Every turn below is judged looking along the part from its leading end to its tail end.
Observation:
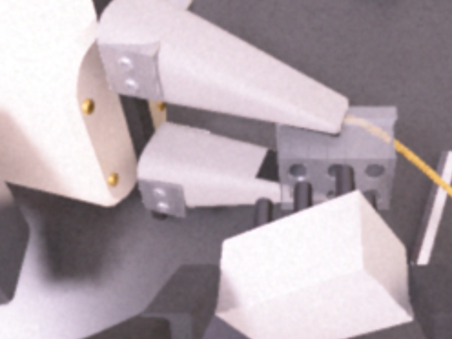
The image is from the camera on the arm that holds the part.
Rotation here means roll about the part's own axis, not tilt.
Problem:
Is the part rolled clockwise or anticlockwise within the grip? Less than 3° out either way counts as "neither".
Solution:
Clockwise
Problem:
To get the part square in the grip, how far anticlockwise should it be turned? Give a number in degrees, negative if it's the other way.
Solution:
31
